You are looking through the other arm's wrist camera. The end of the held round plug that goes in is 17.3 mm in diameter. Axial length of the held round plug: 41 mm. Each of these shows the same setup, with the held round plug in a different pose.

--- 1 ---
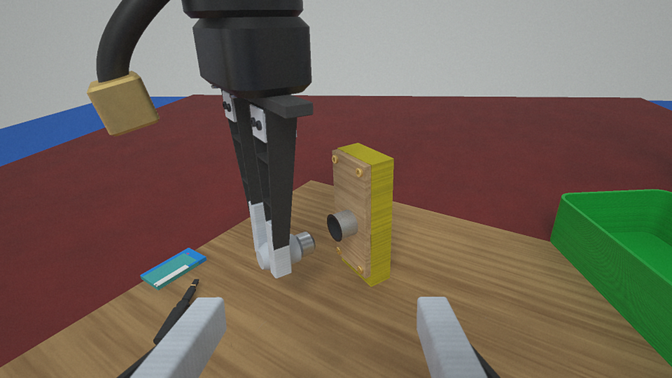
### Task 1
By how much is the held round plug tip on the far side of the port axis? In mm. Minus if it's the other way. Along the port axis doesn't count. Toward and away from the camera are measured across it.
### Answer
+2.6
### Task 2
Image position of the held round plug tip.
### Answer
(311, 241)
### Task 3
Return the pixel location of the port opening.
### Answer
(334, 228)
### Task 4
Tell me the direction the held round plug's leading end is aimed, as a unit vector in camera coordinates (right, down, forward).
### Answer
[0.84, -0.24, 0.49]
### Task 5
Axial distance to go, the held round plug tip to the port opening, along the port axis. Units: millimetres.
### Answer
20.2 mm

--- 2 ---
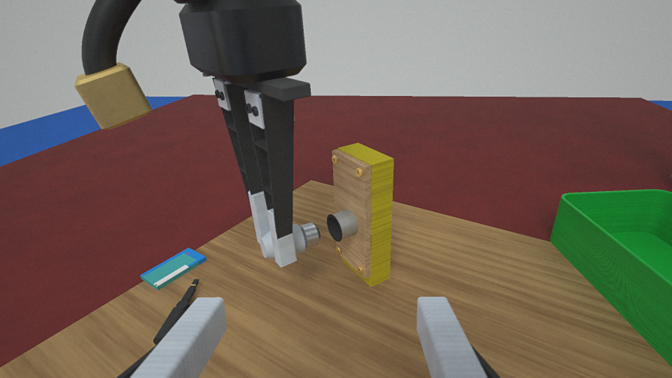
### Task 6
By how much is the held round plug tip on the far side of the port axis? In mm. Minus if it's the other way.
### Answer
-4.7
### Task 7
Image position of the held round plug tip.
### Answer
(316, 233)
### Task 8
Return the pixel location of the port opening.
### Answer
(334, 228)
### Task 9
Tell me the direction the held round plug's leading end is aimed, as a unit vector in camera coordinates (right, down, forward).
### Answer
[0.88, -0.20, 0.44]
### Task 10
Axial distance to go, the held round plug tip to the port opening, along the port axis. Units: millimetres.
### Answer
16.8 mm

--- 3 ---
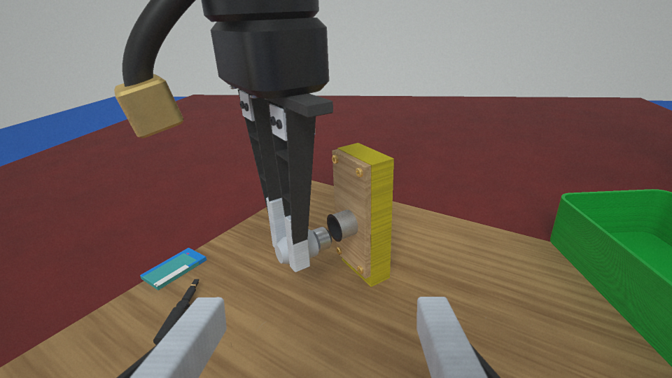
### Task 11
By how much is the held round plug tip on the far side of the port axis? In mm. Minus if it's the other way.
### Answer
+2.9
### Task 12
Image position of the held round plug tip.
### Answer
(327, 236)
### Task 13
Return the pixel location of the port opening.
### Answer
(334, 228)
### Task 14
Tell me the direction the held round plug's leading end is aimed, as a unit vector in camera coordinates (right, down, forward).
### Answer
[0.85, -0.24, 0.47]
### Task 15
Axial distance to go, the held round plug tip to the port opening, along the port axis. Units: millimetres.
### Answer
6.2 mm

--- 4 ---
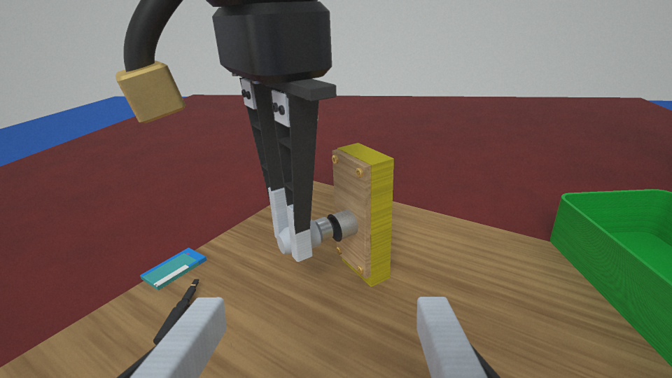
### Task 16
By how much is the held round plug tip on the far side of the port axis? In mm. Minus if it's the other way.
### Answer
-1.2
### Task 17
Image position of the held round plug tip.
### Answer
(330, 226)
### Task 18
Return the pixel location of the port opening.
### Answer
(334, 228)
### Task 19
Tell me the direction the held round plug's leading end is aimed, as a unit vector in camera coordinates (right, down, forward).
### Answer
[0.85, -0.26, 0.47]
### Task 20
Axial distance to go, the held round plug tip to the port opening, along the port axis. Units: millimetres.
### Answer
3.5 mm

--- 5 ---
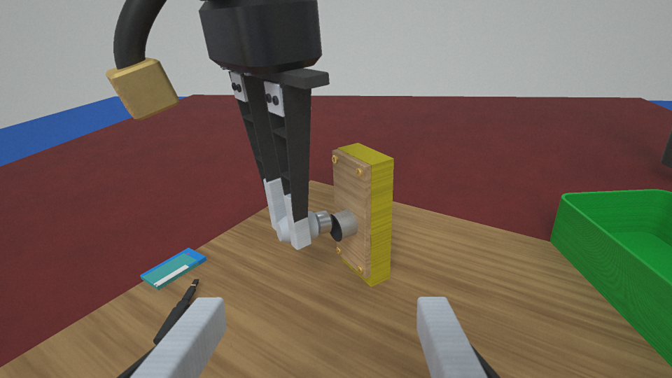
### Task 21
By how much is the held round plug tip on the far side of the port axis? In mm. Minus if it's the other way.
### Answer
+1.2
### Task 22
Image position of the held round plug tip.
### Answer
(329, 220)
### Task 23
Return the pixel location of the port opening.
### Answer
(334, 228)
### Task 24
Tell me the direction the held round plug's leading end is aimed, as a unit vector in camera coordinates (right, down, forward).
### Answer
[0.89, -0.16, 0.42]
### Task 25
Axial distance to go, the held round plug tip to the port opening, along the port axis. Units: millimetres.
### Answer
0.9 mm

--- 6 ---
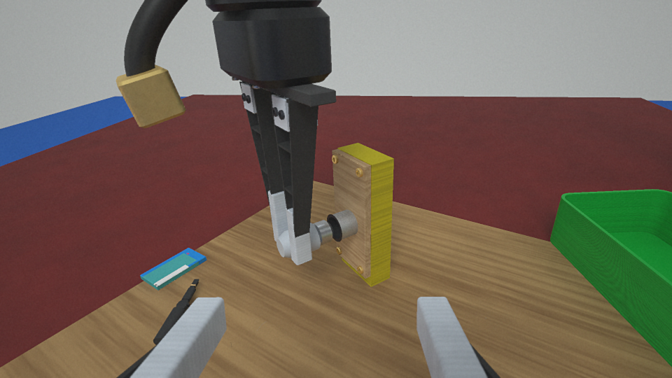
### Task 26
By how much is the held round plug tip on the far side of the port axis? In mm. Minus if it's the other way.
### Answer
0.0
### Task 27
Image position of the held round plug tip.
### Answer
(329, 229)
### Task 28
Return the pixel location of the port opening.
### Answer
(334, 228)
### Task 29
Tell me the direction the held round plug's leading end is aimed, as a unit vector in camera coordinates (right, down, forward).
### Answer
[0.85, -0.26, 0.46]
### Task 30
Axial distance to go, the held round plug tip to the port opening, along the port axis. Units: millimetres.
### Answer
4.2 mm
